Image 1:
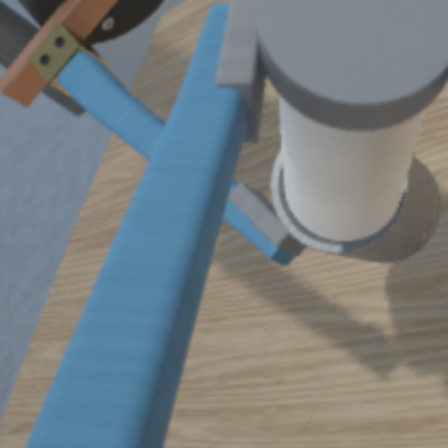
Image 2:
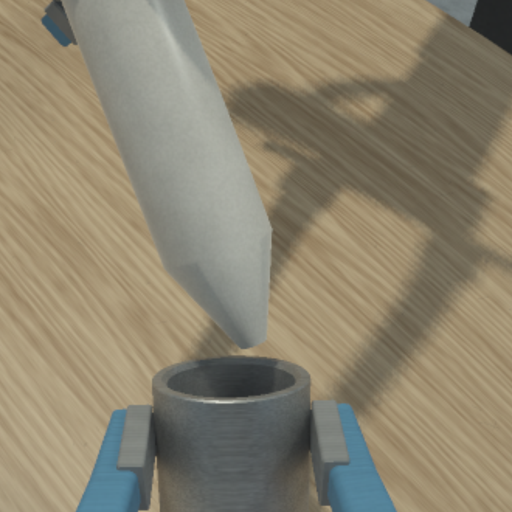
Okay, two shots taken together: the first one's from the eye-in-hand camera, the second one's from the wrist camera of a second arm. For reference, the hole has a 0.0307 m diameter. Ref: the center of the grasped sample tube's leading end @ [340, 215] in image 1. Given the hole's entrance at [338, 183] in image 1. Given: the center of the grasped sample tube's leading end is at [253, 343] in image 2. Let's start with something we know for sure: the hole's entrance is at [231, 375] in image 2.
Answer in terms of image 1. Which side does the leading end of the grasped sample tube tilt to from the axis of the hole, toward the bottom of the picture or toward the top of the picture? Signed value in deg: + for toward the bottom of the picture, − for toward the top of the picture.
12.3
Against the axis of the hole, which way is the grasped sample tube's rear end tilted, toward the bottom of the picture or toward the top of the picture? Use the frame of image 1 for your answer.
up
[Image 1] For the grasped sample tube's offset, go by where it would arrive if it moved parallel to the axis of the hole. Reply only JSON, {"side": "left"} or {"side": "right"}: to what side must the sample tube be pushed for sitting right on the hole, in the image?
{"side": "left"}
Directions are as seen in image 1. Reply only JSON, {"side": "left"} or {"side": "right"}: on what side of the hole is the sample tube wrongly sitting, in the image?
{"side": "right"}
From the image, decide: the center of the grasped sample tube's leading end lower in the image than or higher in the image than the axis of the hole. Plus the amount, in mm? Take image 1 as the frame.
lower, 9.3 mm
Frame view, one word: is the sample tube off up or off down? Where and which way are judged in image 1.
down
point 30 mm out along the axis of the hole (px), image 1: [308, 168]
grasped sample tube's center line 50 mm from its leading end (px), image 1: [347, 146]
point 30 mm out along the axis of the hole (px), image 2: [227, 249]
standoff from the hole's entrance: 5.8 mm
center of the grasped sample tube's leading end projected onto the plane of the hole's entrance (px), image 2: [253, 366]
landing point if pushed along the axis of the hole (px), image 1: [345, 217]
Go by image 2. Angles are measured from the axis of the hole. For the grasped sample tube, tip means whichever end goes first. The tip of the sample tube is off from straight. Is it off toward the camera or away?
toward
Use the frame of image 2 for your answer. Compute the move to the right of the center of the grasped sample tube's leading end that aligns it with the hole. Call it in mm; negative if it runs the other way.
-5.6
